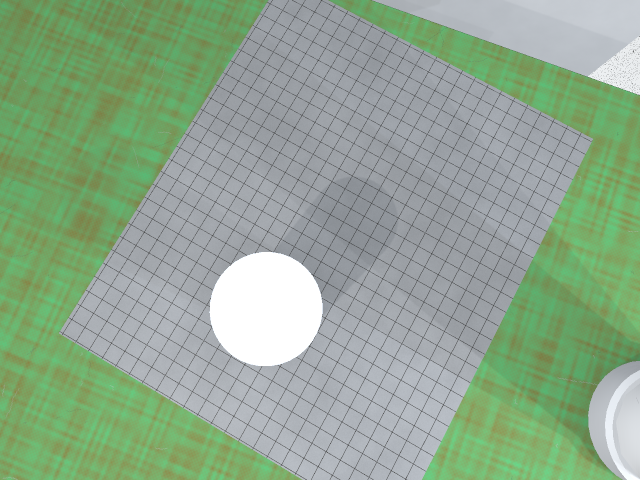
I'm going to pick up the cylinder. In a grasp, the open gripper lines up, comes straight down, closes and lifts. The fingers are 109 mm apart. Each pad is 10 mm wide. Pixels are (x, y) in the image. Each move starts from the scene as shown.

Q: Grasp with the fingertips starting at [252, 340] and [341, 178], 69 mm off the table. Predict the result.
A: A finger hits the cylinder on the way in.

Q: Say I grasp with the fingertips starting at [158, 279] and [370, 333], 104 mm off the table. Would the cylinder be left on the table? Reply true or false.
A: true

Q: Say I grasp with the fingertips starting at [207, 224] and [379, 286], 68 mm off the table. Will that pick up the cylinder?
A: No.

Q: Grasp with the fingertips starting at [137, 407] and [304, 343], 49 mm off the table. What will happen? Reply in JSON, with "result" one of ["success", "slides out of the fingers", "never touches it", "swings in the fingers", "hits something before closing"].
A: {"result": "hits something before closing"}

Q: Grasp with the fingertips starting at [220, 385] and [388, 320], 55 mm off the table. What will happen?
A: It slips out as the fingers close.

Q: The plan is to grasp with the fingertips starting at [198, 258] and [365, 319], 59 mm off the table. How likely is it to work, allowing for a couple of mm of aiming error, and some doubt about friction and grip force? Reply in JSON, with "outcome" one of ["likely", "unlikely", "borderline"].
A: {"outcome": "likely"}

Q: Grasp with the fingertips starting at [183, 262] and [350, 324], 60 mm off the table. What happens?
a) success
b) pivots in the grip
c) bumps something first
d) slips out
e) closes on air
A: a

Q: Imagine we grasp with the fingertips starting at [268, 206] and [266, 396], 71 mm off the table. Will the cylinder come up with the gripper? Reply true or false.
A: true

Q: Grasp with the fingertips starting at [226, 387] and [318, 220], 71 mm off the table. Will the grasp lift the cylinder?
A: Yes.

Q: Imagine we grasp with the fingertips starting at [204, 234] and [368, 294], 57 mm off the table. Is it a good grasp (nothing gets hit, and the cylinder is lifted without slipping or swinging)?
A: No.

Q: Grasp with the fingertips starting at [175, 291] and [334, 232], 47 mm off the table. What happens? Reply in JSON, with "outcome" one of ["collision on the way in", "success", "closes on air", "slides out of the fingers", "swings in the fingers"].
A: {"outcome": "slides out of the fingers"}
